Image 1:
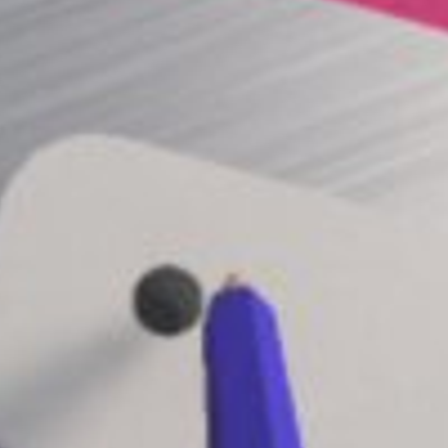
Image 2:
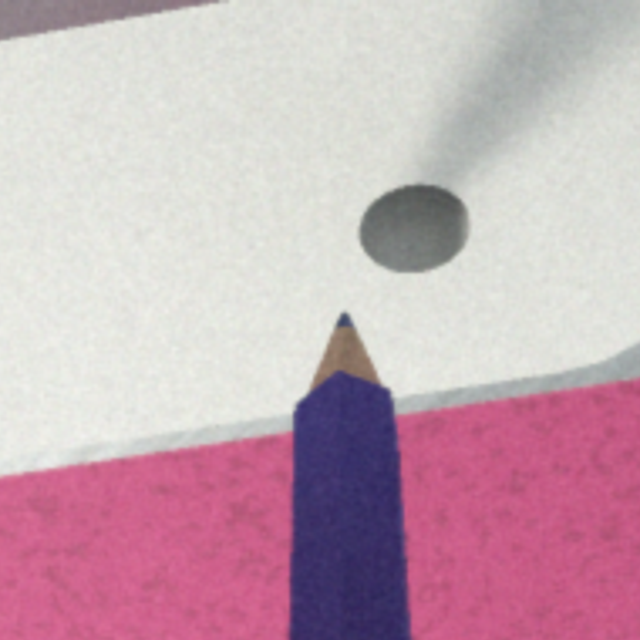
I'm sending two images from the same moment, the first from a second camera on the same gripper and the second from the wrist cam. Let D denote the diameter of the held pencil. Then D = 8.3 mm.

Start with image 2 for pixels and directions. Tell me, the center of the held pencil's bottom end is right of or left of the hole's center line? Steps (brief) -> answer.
Leading end at x=344, y=316, hole at x=414, y=229
Gap along the axis ≈ 3.4 mm
Pushed straight in, it lands at x=342, y=285
Its miss has a component of 77.6 px left
Scale that way ≈ 12.53 px/mm
Offset = 77.6 / 12.53 = 6.2 mm
So: Left

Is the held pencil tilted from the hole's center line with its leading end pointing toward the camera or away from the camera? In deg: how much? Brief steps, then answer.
If it were straight, the held pencil would be seen about 45° from end-on
It's seen about 22° from end-on
Its rear end leans 45 - 22 = 23° toward the camera, so its leading end points away from the camera
So: Away, 23 deg

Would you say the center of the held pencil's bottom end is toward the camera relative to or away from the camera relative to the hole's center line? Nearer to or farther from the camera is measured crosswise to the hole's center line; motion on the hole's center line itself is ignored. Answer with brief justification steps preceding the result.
Leading end at x=344, y=316, hole at x=414, y=229
Gap along the axis ≈ 3.4 mm
Pushed straight in, it lands at x=342, y=285
Its miss has a component of 46.9 px away from the camera
Scale that way ≈ 9.68 px/mm
Offset = 46.9 / 9.68 = 4.8 mm
So: Away

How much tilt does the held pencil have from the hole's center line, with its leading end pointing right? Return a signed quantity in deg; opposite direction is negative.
1
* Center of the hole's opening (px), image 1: x=168, y=301
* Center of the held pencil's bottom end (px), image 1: x=232, y=275
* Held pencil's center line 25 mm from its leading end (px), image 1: x=239, y=332
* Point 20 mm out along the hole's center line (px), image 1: x=187, y=279
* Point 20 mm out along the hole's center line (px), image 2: x=435, y=422
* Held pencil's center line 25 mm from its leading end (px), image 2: x=347, y=456
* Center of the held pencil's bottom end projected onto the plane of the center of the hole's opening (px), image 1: x=228, y=279

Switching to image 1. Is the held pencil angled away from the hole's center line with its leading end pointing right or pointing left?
Right

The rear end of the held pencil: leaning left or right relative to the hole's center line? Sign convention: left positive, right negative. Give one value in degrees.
6
